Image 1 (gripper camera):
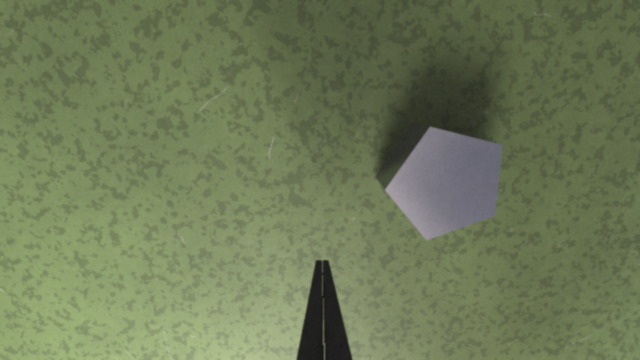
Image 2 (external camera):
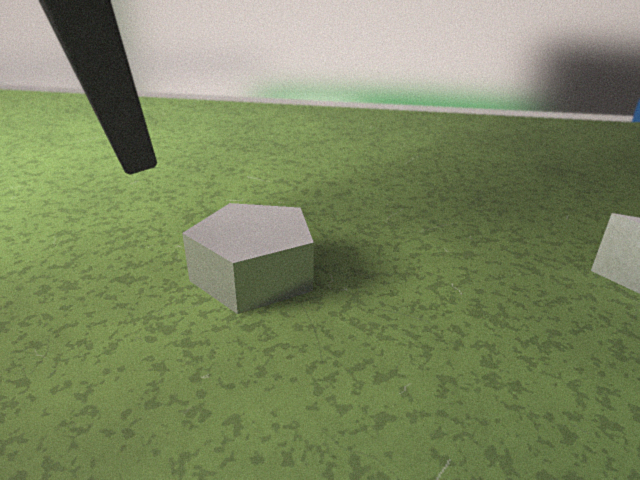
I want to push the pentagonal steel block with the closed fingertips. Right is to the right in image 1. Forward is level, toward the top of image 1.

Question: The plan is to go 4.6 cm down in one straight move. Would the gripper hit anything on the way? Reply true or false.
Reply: true
